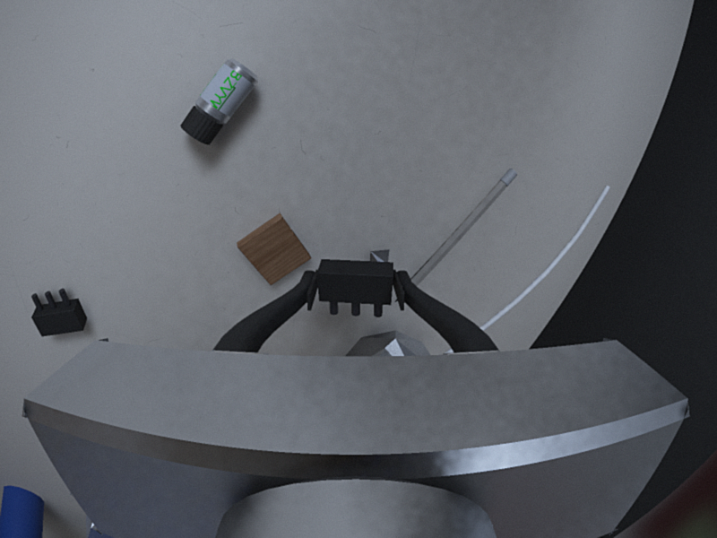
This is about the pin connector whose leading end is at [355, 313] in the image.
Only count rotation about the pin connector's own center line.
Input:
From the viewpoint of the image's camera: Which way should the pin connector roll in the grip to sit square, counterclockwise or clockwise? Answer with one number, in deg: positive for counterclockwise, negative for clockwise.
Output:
+5
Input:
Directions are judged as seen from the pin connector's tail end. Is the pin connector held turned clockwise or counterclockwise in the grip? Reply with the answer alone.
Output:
Clockwise
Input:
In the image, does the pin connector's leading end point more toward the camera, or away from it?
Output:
Away
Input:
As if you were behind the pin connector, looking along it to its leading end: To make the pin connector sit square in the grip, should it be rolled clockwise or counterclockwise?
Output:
Counterclockwise
